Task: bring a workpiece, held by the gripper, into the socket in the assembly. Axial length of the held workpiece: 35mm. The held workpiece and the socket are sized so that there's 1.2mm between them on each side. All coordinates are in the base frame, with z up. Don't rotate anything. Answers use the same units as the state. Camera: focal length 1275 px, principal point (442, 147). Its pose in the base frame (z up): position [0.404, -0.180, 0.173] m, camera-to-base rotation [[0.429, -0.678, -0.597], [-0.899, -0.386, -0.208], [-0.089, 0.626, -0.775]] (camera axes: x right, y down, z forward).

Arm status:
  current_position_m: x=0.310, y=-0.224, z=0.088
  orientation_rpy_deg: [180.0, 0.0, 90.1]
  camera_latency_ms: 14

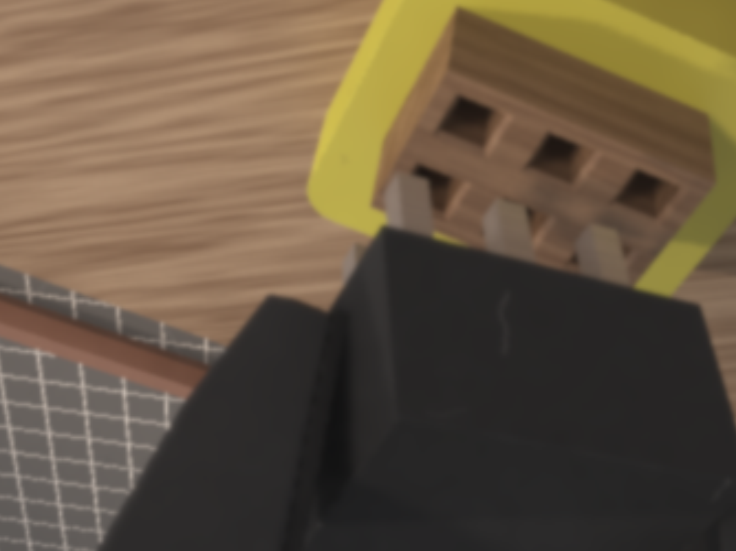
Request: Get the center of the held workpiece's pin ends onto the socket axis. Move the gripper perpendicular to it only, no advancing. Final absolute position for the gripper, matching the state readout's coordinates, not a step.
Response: x=0.309, y=-0.232, z=0.088
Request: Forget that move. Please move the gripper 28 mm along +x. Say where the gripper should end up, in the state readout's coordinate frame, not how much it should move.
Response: x=0.338, y=-0.224, z=0.088
